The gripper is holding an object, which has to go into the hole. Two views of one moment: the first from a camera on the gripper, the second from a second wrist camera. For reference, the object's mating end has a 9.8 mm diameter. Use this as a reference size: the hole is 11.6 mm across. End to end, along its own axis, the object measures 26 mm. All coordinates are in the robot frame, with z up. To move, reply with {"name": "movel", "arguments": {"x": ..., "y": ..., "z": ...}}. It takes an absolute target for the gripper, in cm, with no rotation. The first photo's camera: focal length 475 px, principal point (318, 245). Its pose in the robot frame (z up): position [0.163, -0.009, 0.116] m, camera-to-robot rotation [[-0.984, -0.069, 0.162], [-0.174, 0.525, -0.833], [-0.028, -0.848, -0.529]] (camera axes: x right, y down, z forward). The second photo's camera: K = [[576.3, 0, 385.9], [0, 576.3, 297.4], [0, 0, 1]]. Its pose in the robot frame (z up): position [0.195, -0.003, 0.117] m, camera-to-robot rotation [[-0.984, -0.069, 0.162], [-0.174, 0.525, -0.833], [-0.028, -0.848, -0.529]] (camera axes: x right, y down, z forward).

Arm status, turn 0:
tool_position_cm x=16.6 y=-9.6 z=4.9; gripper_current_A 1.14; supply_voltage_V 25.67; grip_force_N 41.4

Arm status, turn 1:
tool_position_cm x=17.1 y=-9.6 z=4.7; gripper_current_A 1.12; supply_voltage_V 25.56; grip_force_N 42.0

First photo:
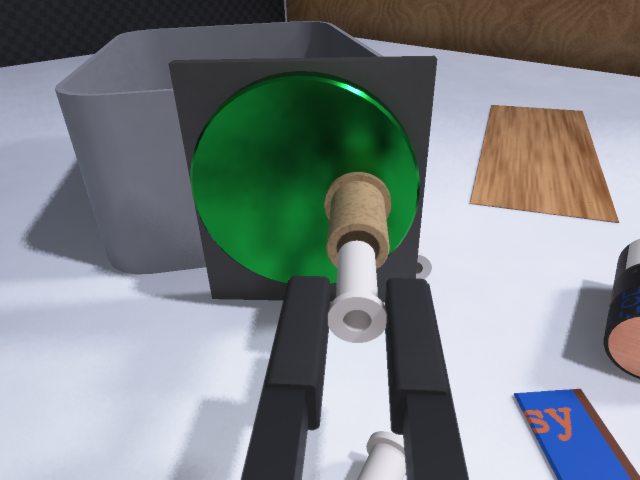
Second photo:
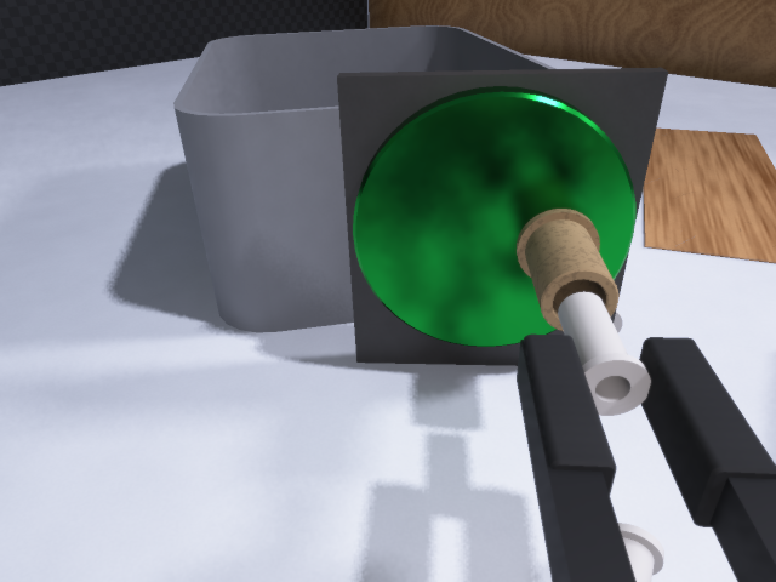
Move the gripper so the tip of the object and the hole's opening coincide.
{"name": "movel", "arguments": {"x": 17.1, "y": -9.9, "z": 4.7}}
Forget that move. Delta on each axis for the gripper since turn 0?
x=0.5 y=0.0 z=-0.2
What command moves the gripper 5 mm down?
{"name": "movel", "arguments": {"x": 17.1, "y": -9.6, "z": 4.2}}
